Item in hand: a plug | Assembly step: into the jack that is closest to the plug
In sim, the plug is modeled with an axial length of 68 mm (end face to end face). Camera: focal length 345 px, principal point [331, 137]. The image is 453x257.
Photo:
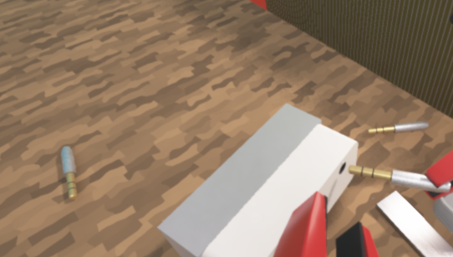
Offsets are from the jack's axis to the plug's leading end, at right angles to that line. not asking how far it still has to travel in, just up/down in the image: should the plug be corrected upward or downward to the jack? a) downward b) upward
a

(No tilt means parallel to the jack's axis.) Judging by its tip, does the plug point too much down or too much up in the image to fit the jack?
down

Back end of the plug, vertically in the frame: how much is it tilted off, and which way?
17°, up

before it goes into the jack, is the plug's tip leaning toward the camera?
yes

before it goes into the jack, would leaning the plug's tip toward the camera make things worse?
yes
